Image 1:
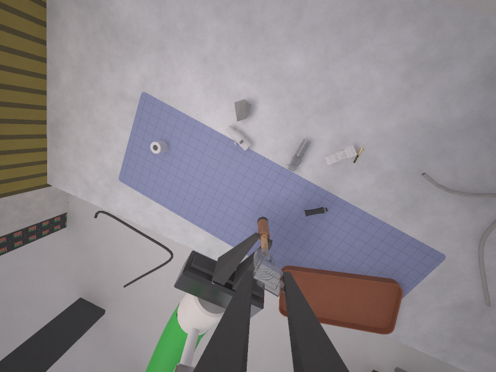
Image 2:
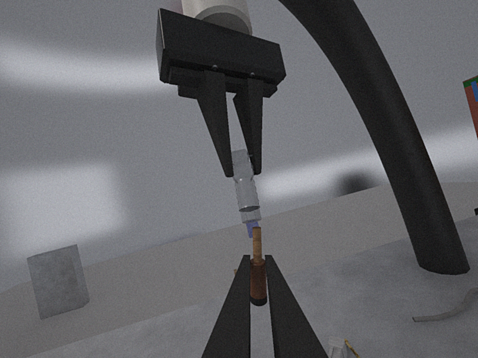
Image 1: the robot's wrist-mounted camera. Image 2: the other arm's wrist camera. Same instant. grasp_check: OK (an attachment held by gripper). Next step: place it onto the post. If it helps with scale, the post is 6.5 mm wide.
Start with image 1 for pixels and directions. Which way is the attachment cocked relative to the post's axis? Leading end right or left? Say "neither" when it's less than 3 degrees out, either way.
left
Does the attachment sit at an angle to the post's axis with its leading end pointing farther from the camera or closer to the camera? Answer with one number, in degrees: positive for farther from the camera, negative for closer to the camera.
+24
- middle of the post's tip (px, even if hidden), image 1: (265, 253)
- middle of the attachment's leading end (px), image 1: (262, 256)
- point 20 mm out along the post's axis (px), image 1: (266, 270)
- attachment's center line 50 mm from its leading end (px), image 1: (269, 280)
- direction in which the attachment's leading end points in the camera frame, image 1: [-0.02, 0.04, 1.00]
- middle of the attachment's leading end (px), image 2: (251, 221)
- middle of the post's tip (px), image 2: (256, 227)
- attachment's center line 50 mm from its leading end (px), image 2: (240, 162)
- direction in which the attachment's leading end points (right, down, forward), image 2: [0.16, 0.91, -0.39]
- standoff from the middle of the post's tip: 5.0 mm
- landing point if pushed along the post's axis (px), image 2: (252, 227)
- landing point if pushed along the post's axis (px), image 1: (261, 252)
